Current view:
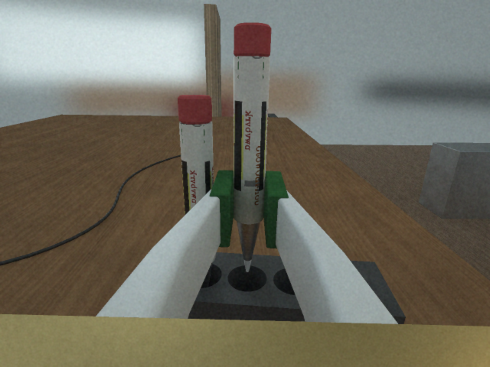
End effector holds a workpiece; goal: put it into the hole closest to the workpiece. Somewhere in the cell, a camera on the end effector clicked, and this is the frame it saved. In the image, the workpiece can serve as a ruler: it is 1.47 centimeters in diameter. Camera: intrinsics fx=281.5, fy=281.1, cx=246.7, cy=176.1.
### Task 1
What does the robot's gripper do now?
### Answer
It's lined up and straight, so guide it straight in.
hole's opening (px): (247, 277)
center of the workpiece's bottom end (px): (247, 271)
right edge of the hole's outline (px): (266, 278)
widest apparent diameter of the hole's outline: 39 px
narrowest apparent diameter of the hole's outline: 26 px
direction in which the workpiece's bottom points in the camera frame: [-0.02, 0.94, 0.33]
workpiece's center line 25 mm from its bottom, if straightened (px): (248, 229)
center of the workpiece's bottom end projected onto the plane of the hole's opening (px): (247, 280)
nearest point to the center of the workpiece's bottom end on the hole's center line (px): (247, 268)
